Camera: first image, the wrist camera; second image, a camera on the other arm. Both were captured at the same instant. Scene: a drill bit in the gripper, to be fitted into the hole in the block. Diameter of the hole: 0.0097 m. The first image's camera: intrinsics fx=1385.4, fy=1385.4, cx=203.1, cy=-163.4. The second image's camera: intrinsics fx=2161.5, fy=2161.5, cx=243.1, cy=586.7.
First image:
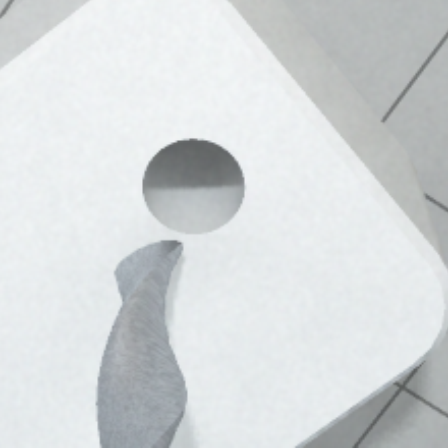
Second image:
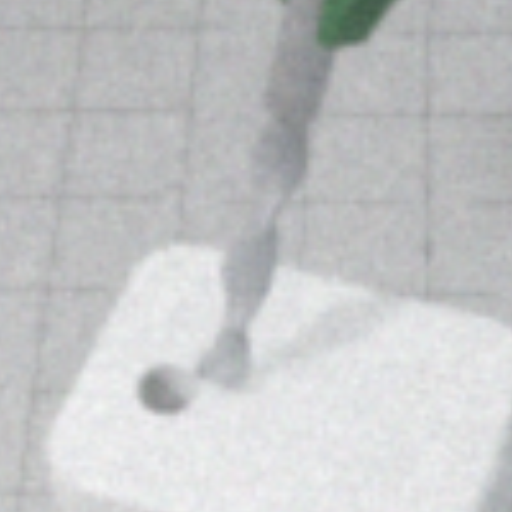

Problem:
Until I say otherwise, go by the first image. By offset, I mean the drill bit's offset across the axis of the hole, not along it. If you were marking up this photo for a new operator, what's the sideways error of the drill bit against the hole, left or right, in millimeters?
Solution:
Left, 4 mm
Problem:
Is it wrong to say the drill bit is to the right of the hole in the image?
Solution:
Yes
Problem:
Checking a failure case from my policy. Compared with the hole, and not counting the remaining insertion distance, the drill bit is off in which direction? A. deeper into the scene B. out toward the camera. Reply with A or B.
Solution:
A
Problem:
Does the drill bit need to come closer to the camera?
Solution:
Yes.
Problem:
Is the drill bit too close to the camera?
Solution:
No.
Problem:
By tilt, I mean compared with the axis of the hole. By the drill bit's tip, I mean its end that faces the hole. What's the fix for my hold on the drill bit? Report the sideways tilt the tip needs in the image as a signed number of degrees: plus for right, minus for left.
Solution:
2°
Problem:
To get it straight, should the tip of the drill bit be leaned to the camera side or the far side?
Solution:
Lean it 17° to the far side.
